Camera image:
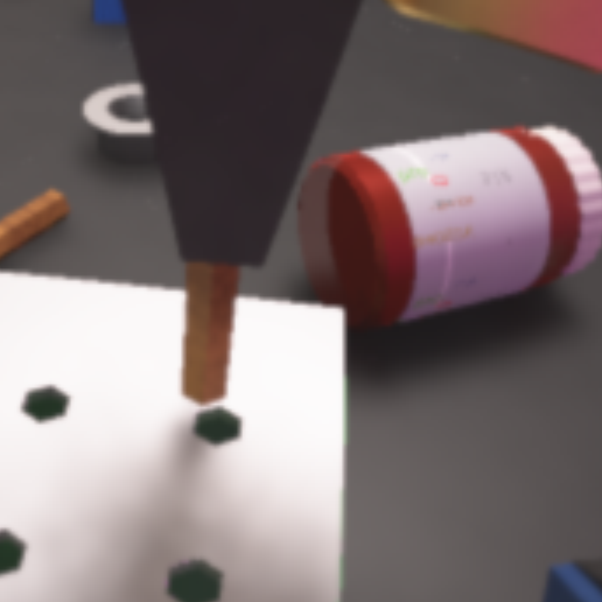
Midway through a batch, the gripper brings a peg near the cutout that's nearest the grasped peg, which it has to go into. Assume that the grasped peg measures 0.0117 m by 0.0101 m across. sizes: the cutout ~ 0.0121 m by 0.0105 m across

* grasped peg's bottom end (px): (203, 387)
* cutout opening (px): (218, 425)
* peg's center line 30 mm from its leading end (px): (212, 281)
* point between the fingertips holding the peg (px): (224, 227)
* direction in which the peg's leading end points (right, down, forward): [0.03, 0.74, 0.67]
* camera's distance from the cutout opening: 19.7 cm
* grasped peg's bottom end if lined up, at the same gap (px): (220, 398)
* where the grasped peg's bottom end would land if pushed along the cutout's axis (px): (201, 414)
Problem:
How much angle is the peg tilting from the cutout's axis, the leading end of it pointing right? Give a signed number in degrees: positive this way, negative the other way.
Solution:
0.0
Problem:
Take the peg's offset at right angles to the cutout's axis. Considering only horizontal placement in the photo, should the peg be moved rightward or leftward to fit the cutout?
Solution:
It should be moved rightward.
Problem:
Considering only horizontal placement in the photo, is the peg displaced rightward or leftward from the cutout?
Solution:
It's displaced leftward.
